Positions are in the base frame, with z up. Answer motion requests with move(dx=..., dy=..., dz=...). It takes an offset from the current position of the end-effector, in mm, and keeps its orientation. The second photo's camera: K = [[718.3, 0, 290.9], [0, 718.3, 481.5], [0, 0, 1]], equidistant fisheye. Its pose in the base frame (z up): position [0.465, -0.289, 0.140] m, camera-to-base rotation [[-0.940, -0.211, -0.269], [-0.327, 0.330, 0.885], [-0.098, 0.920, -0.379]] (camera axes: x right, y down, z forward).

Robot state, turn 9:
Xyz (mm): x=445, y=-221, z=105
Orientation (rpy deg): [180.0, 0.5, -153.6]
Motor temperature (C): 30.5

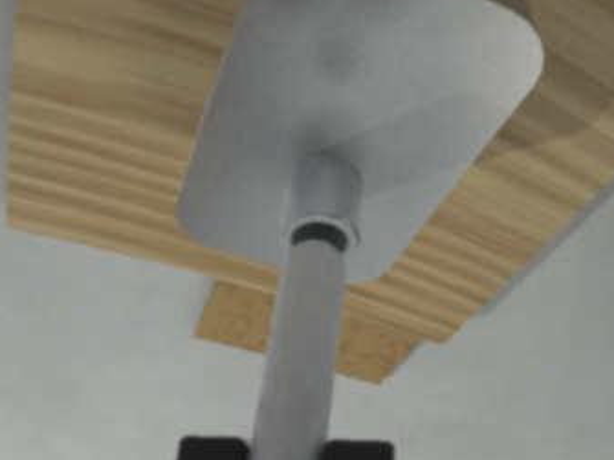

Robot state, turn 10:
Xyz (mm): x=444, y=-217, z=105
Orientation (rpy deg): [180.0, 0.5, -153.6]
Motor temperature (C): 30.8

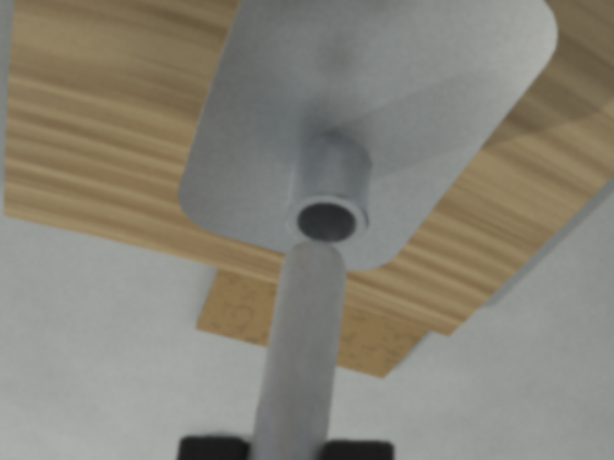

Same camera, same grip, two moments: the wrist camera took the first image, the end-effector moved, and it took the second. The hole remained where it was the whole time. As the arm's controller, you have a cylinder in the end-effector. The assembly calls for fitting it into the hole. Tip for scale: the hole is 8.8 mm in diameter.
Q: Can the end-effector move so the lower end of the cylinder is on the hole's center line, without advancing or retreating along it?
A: move(dx=-2, dy=3, dz=0)
